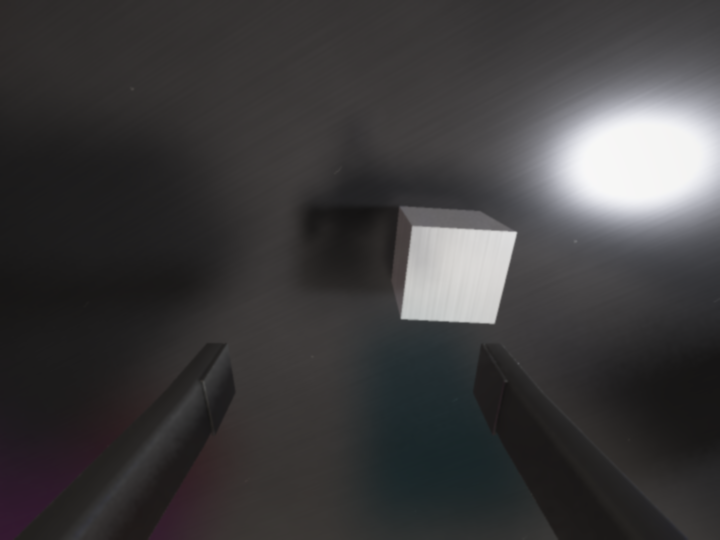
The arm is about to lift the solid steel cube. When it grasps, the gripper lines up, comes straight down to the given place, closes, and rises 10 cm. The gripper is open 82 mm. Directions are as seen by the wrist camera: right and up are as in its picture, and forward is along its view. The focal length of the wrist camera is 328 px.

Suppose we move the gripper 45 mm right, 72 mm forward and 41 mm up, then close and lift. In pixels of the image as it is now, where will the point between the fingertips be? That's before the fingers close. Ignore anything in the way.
(438, 255)

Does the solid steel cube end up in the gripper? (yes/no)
yes

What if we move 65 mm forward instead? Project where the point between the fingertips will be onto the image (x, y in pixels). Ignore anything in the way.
(356, 331)

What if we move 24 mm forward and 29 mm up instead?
(355, 280)
